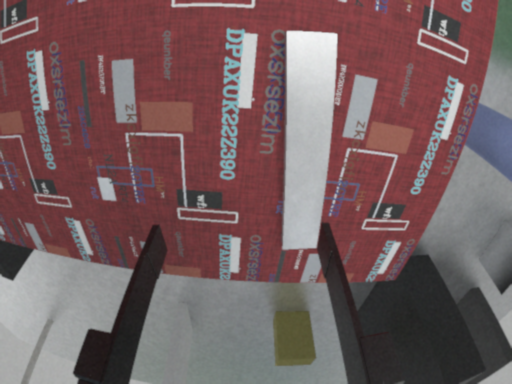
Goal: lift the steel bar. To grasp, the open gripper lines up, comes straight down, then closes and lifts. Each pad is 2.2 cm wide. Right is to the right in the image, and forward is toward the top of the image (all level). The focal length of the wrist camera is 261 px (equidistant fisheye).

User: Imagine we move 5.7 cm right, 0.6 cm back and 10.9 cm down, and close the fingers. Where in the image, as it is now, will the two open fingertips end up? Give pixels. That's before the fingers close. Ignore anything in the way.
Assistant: (256, 162) and (350, 161)

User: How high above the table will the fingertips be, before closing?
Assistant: 0.9 cm

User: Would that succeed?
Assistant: Yes
